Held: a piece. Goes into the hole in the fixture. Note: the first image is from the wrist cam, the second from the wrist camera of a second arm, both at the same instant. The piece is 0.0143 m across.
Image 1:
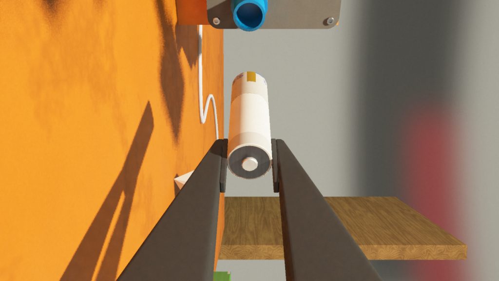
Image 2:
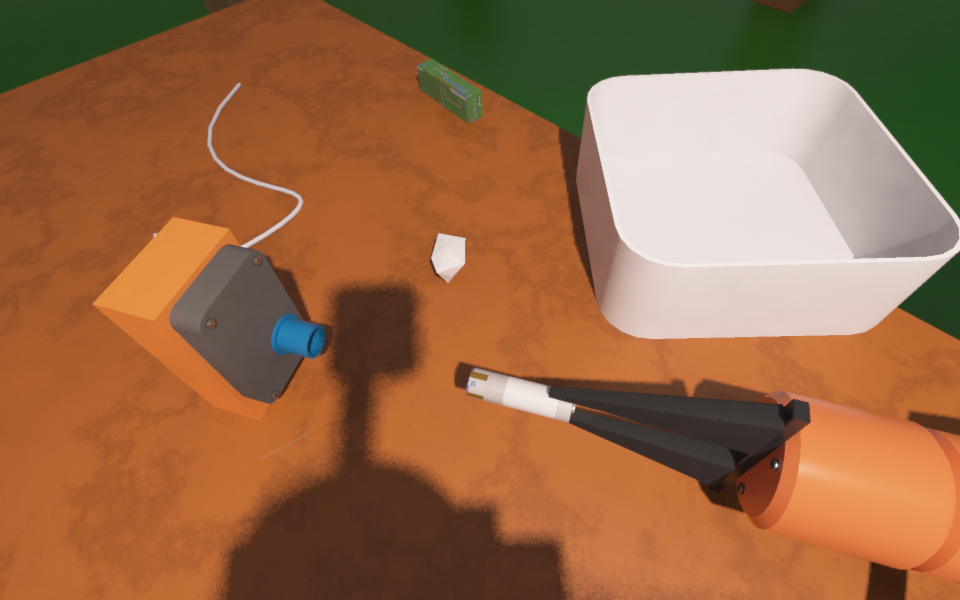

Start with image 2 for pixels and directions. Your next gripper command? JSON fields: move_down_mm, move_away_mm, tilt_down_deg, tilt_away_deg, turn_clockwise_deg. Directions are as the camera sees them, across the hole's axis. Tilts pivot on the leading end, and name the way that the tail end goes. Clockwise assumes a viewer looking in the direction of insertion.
{"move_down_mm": -0.1, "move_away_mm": 0.1, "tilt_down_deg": 0, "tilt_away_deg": 0, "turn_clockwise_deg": 0}
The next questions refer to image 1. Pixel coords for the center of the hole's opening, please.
(249, 16)
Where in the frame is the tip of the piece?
(249, 86)
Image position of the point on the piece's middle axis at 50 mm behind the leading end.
(249, 162)
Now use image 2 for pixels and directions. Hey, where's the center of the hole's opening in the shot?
(316, 342)
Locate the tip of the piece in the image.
(470, 381)
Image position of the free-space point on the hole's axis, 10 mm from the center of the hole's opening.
(333, 346)
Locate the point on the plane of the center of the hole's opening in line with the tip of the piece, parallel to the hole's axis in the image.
(316, 342)
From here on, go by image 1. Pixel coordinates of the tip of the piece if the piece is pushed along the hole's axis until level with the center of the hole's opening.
(249, 15)
